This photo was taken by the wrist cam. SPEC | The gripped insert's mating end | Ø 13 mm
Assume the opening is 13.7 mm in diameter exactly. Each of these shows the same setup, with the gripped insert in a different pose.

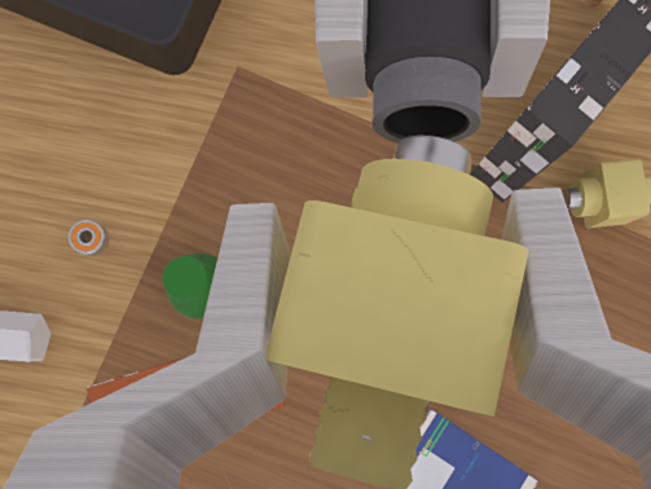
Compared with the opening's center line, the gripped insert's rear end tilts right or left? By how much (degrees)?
Left, 12°
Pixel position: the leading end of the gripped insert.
(434, 152)
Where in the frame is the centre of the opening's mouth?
(425, 124)
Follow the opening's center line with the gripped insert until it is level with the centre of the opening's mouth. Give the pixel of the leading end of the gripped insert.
(434, 123)

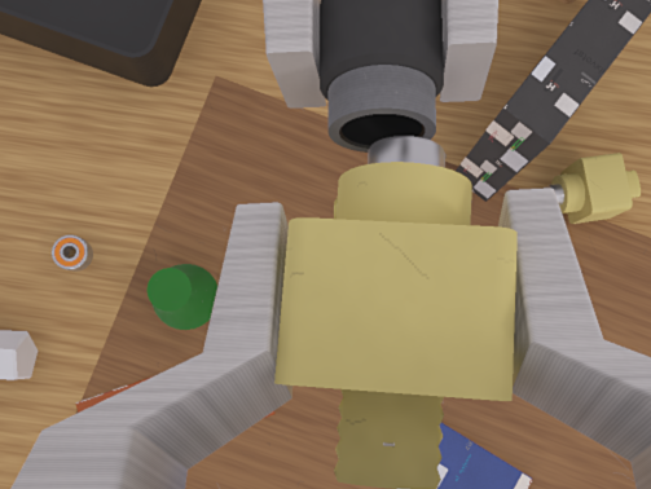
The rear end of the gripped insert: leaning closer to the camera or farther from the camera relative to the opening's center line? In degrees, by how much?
0°
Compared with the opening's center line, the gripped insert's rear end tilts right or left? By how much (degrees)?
Left, 4°
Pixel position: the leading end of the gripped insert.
(406, 151)
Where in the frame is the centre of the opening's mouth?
(382, 132)
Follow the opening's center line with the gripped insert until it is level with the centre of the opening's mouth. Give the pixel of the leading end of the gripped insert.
(406, 132)

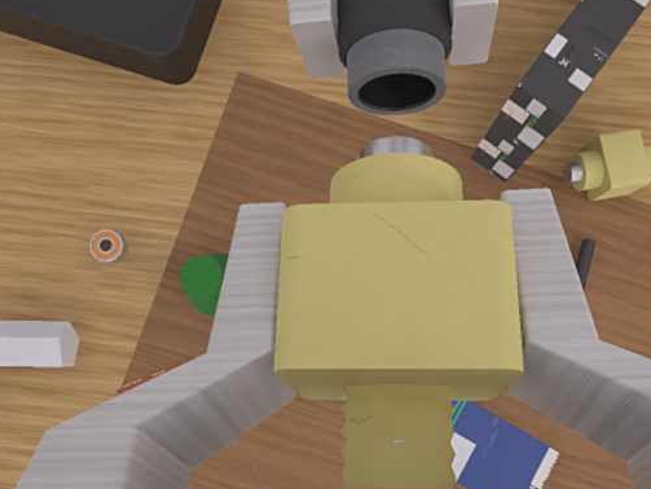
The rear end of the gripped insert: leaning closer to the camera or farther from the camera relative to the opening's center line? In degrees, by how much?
Closer, 10°
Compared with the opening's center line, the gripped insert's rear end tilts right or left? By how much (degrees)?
Left, 2°
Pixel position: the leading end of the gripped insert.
(395, 156)
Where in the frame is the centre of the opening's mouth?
(396, 93)
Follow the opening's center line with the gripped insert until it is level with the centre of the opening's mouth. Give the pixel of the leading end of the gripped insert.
(392, 78)
